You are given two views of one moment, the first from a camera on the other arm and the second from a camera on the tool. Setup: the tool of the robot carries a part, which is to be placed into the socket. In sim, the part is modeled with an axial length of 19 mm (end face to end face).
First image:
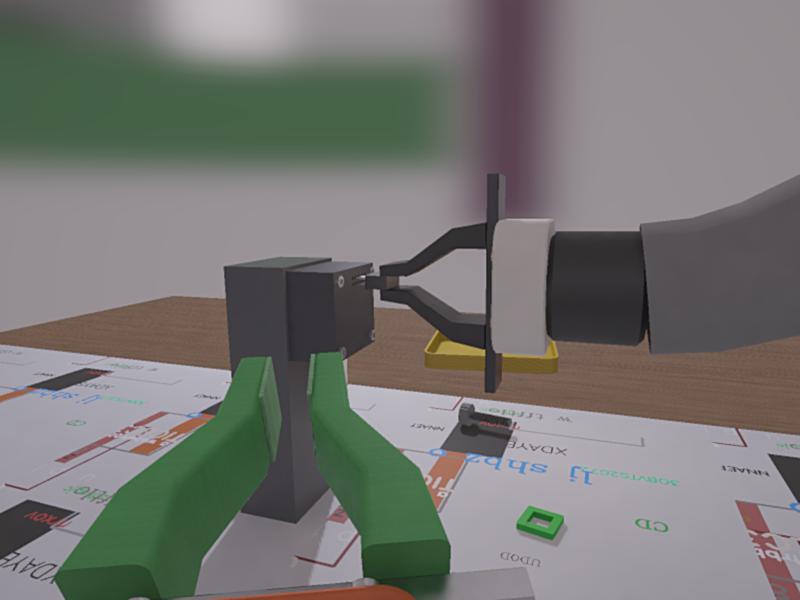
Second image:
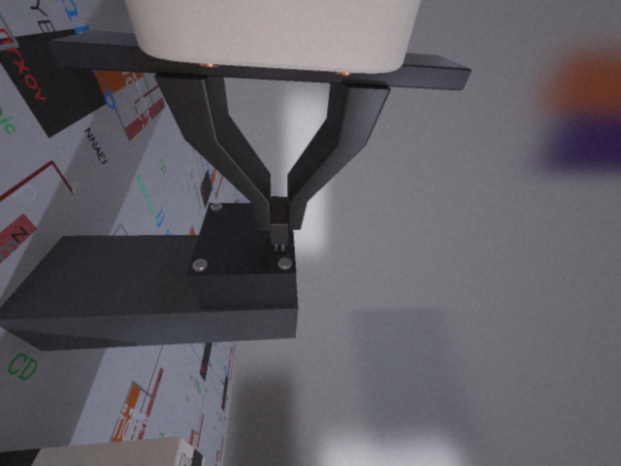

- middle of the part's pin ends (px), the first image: (362, 279)
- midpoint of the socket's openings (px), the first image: (359, 279)
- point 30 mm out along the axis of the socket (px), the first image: (406, 281)
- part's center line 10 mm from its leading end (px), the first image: (378, 280)
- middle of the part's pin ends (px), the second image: (279, 238)
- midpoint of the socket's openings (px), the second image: (279, 240)
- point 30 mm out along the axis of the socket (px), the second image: (279, 194)
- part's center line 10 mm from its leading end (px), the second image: (279, 224)
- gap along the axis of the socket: 2 mm
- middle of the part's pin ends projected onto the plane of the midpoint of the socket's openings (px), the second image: (279, 240)
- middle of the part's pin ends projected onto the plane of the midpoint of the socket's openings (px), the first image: (359, 279)
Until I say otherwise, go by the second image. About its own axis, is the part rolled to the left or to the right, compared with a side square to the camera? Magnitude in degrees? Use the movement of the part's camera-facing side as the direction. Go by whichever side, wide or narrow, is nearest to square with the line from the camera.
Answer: 0°
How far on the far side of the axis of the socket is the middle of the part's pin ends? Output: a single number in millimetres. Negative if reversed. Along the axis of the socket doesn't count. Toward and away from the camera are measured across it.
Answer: 0
